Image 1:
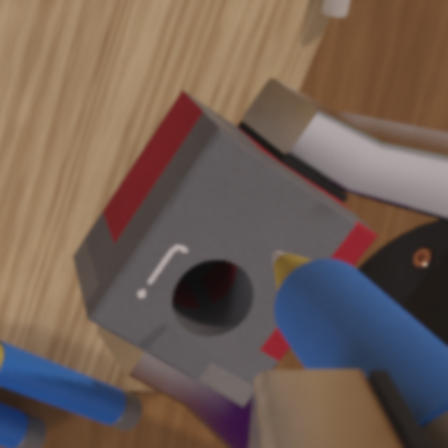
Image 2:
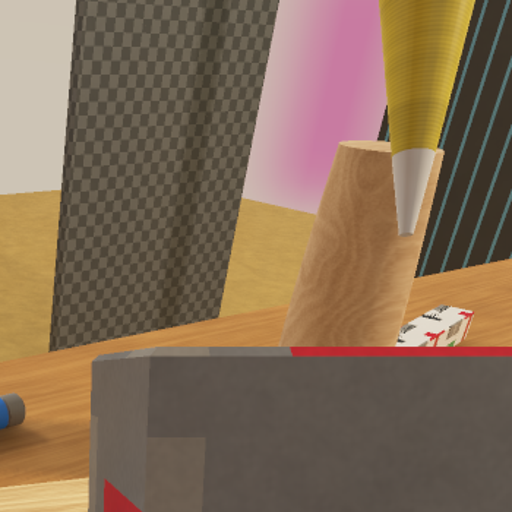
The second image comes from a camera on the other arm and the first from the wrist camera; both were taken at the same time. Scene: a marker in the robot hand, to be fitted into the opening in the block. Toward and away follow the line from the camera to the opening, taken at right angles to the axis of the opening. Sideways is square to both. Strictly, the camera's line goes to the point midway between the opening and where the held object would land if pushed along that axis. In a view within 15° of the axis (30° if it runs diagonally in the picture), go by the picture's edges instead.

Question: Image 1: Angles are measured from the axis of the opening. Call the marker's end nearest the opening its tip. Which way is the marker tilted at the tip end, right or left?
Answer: Right
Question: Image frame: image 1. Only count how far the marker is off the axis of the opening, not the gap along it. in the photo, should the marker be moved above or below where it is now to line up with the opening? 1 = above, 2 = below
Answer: 2
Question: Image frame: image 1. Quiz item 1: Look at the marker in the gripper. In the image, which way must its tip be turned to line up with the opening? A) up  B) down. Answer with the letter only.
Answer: A
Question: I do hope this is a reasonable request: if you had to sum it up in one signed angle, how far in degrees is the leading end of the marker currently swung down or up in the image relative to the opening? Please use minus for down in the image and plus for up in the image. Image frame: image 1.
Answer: -7°
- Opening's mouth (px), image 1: (212, 298)
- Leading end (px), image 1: (276, 254)
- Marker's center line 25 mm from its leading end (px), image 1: (312, 295)
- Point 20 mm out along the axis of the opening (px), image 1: (239, 346)
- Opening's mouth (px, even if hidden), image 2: (260, 351)
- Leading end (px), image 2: (406, 234)
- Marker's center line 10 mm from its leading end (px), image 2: (415, 131)
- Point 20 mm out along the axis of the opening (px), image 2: (273, 140)
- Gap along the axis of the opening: 11.4 mm
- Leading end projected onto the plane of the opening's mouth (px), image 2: (394, 352)
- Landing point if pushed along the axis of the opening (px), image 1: (258, 232)
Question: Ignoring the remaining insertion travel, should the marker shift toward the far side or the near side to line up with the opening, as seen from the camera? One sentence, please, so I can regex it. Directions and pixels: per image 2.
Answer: It should shift toward the near side.
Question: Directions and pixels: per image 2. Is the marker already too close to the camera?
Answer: No
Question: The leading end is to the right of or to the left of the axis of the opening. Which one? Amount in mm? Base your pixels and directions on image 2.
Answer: 12.6 mm right
